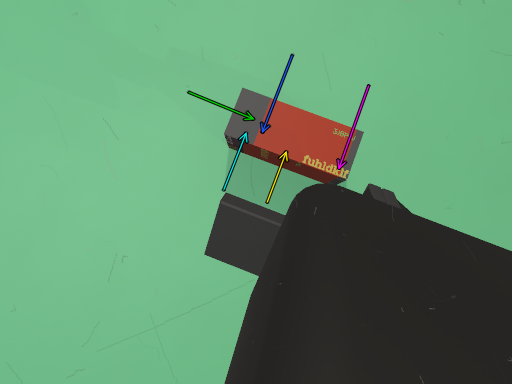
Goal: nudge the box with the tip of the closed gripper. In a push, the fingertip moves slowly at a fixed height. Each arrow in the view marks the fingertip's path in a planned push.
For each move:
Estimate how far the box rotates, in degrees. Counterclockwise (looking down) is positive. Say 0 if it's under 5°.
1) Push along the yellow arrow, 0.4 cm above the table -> 0
